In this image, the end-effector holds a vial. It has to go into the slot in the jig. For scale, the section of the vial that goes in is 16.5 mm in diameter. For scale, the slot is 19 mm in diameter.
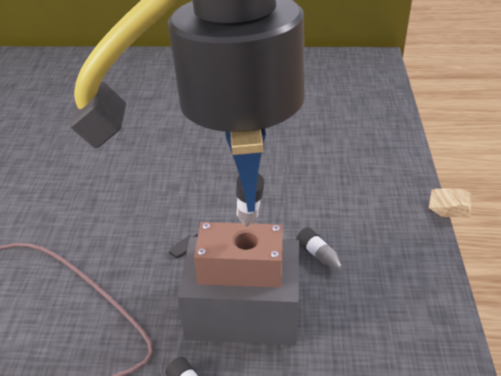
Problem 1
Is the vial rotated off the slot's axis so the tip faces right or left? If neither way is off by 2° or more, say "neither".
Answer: left

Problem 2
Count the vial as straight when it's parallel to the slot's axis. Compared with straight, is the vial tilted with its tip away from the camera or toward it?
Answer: It's tilted with its tip away from the camera.

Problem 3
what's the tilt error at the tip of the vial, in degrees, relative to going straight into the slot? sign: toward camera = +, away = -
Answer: -10°
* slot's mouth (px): (246, 239)
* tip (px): (246, 224)
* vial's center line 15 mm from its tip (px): (247, 213)
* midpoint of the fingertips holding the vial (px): (249, 198)
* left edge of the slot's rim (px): (234, 240)
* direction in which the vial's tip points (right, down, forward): [-0.06, 0.63, 0.78]
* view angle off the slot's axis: 44°
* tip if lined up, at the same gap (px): (245, 224)
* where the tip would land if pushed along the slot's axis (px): (247, 239)
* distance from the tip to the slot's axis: 0.09 cm
